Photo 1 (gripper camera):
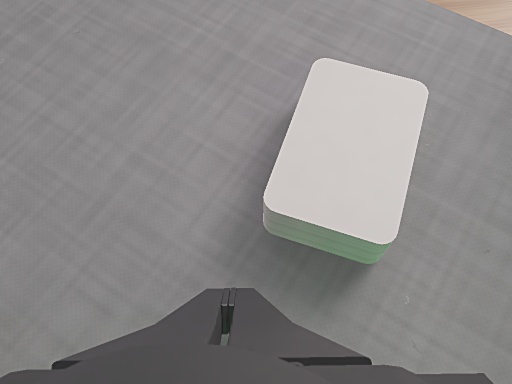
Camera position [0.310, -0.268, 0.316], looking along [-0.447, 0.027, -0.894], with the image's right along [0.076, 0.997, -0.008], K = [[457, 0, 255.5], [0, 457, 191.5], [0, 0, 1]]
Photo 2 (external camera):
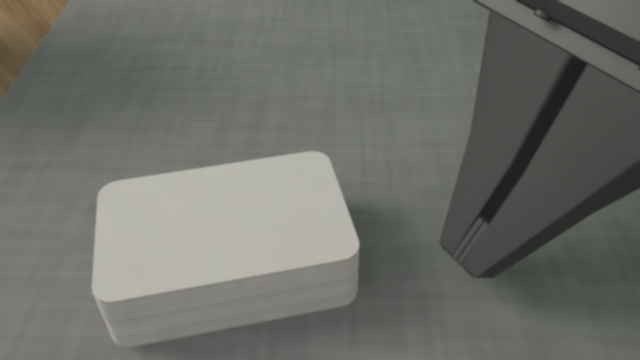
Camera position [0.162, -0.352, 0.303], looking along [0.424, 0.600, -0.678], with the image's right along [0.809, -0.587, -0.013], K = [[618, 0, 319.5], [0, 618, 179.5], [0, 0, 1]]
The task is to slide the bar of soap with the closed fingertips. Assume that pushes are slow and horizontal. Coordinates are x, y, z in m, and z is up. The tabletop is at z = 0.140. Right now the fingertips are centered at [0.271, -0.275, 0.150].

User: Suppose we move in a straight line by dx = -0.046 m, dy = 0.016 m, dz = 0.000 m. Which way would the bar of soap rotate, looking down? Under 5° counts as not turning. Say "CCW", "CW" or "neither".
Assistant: CW
